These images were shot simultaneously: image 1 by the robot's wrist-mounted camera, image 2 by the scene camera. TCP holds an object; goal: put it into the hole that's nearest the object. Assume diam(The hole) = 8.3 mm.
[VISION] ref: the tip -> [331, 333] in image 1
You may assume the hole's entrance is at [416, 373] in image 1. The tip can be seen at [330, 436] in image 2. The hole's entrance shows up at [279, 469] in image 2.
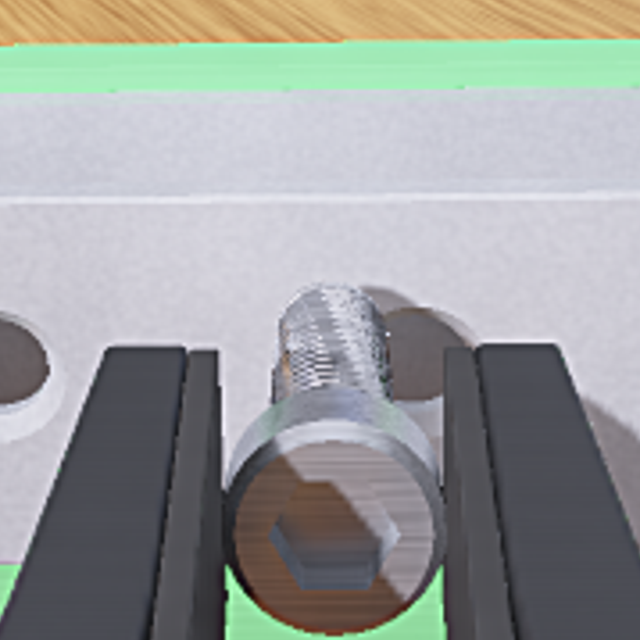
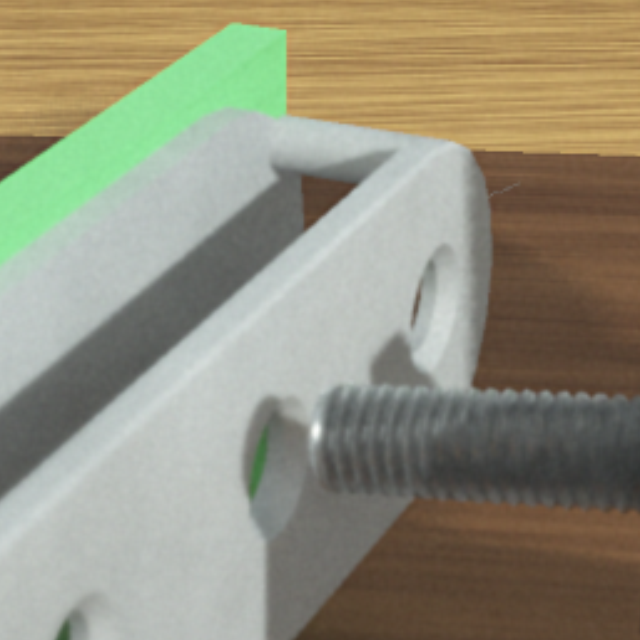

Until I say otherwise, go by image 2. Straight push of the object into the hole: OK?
No. Swing the object's back end 8° toward the bottom of the picture and 4° to the far side, pivoting on its tip. Shift the object 3.1 mm toward the bottom of the picture and 9.0 mm to the far side. Then guide it straight in.
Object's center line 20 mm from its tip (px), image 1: [332, 448]
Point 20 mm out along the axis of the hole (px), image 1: [429, 533]
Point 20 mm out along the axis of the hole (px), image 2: [538, 526]
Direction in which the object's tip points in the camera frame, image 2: [-0.85, -0.01, 0.53]
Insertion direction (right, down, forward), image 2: [-0.86, -0.16, 0.48]
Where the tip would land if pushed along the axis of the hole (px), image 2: [244, 418]
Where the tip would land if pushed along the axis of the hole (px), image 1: [331, 288]
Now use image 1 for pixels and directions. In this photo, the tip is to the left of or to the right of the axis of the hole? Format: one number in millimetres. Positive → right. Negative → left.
-6.1
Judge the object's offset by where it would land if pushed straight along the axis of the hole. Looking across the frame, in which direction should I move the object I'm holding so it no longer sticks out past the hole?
To the right.
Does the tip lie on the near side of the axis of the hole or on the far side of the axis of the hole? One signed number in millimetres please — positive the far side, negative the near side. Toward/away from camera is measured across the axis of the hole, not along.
-7.4
